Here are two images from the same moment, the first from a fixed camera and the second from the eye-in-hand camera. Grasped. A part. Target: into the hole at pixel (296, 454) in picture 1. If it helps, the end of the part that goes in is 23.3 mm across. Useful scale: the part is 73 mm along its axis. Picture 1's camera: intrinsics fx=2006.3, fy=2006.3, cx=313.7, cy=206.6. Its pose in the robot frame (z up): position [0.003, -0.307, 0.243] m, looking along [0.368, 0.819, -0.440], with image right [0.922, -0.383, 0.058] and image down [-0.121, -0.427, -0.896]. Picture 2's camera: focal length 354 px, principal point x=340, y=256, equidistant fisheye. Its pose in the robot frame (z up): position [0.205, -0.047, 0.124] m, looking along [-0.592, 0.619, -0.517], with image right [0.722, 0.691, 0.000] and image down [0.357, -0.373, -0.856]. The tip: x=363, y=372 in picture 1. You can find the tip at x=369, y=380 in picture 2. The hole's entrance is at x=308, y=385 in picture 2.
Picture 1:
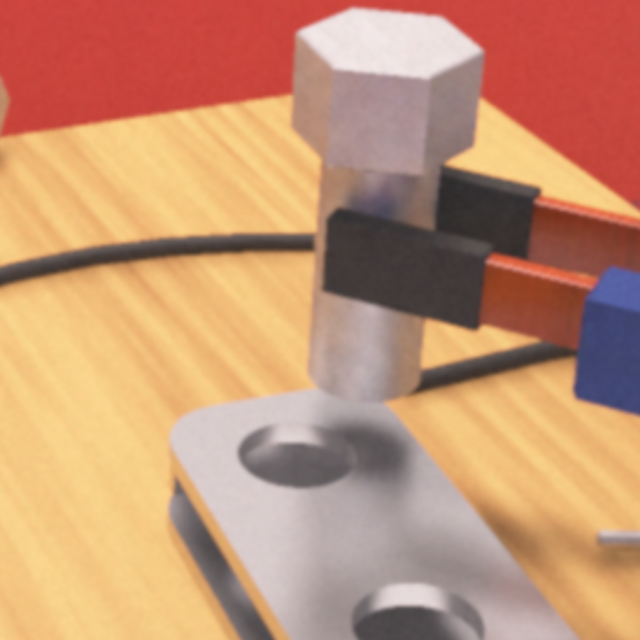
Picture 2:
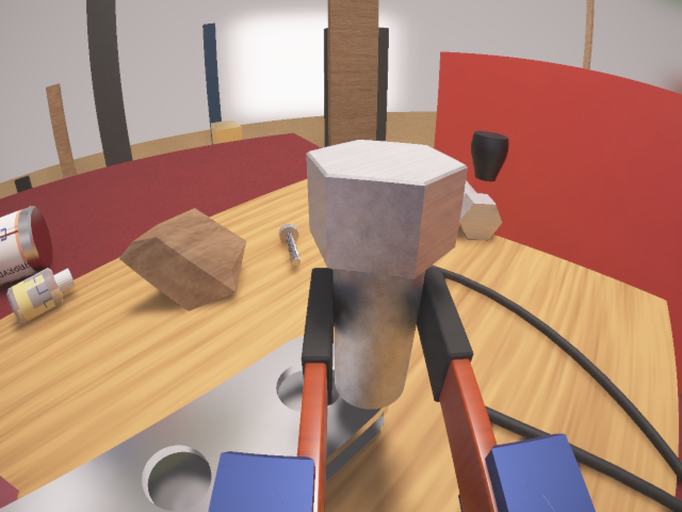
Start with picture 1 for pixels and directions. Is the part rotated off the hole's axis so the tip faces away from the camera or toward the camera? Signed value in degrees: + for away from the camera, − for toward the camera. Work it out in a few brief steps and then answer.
If it were straight, the part would be seen about 59° from end-on
It's seen about 59° from end-on
Its top leans 59 - 59 = 0°
Answer: 0

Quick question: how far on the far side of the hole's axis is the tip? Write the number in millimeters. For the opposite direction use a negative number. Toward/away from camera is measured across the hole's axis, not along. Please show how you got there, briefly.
Picture 1: tip at x=363, y=372, hole at x=296, y=454
Picture 2: tip at x=369, y=380, hole at x=308, y=385
Let g be the gap along the axis, d the offset away from picture 1's camera, and s the offset to the right in picture 1
s ≈ 12.3 mm
In picture 1 it looks 17.5 mm out along the axis: 0.84 g + 0.55 d - 0.01 s = 17.5
In picture 2 it looks 20.2 mm across the axis (right is positive): 0.97 d + 0.22 s = 20.2
Solving: g = 9.2 mm, d = 18.0 mm
Answer: 18.0

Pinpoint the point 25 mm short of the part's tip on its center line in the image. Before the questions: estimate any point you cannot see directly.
x=372, y=265

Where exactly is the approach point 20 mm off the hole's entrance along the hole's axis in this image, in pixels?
x=302, y=368

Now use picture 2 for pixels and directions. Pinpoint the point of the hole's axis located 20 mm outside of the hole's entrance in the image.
x=305, y=348

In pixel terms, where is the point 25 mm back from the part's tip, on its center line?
x=374, y=325

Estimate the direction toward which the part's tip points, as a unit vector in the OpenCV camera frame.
[0.00, 0.86, 0.52]

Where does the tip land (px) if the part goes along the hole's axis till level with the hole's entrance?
x=368, y=397

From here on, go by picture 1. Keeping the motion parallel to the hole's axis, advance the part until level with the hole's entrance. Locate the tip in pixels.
x=360, y=411

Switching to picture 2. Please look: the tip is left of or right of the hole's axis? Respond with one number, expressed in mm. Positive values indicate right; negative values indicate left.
21.1

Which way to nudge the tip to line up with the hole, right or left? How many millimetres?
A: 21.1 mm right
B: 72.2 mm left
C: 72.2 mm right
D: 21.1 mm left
D

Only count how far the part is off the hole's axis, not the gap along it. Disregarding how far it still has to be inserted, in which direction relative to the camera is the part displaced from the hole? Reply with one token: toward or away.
toward
